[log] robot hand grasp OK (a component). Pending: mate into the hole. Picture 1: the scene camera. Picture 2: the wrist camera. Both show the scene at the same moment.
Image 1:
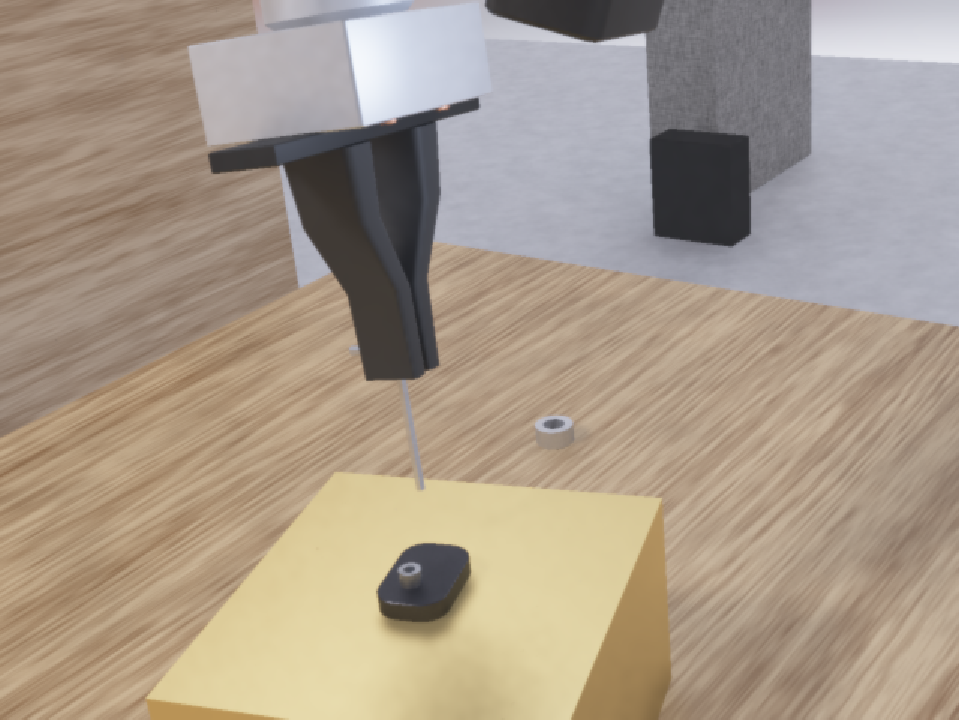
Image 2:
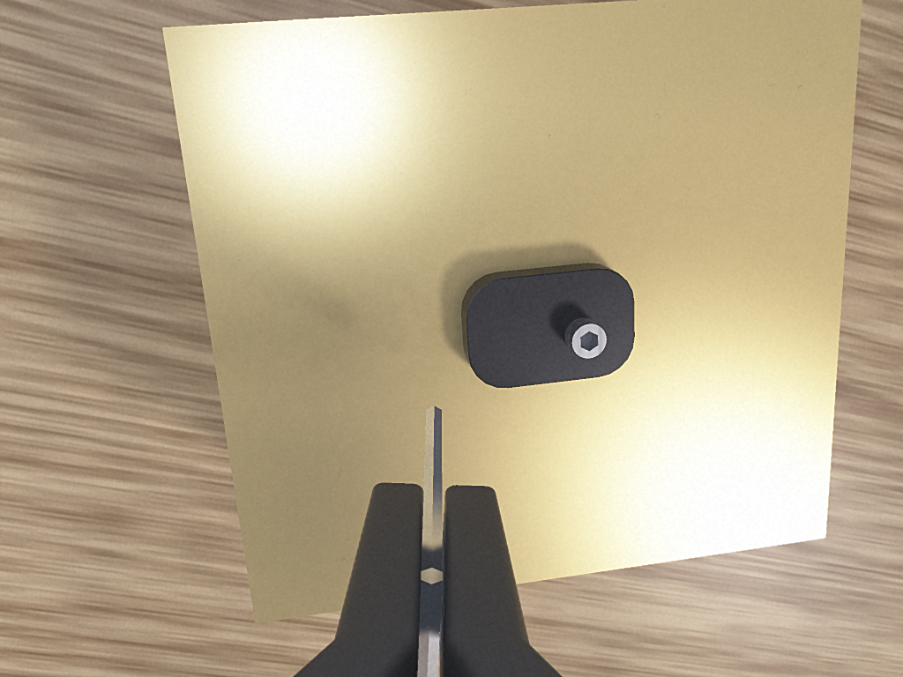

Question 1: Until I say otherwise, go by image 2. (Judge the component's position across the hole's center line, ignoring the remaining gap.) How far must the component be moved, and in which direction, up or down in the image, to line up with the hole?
10 mm up
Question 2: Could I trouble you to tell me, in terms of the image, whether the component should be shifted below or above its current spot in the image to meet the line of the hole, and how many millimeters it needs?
Above, 10 mm
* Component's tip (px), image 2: (433, 413)
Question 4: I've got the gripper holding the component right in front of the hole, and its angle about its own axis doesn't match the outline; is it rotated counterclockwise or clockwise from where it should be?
It's rotated 6° clockwise from where it should be.
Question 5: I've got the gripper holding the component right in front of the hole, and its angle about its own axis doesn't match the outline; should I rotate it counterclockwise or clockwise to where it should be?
Rotate it 6° counterclockwise.
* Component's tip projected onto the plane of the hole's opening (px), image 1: (423, 513)
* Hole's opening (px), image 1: (409, 569)
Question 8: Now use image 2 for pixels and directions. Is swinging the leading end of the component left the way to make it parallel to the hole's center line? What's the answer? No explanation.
Yes
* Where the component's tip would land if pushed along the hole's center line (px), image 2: (427, 396)
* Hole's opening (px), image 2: (589, 341)
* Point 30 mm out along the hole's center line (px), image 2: (646, 391)
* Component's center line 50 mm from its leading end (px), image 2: (431, 594)
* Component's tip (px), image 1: (420, 490)
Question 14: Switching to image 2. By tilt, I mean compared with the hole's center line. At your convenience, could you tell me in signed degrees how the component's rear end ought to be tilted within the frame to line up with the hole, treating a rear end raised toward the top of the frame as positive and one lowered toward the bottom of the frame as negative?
+7°
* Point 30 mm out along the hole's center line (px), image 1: (397, 485)
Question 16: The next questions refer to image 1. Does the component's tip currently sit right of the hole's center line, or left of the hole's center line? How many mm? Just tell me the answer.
Right, 7 mm
